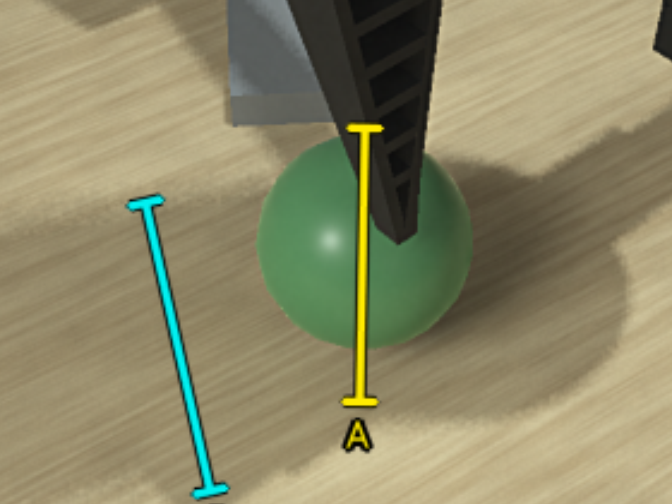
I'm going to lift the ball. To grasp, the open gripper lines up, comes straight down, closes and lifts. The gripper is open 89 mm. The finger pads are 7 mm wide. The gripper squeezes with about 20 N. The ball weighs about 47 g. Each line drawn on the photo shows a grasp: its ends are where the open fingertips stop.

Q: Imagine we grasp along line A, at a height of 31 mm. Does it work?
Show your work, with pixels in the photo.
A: Open fingertips: (359, 401) and (365, 128)
Way in: clear.
The fingers overlap it by 22 mm from their tips.
Width at the pads: 51 mm
Once gripped, the pads press on it about 10° from head-on.
Weight: about 47 g
Center of mass: (364, 241), 1 mm horizontally from the middle of where it's gripped
The pads can hold that.
Answer: Yes.
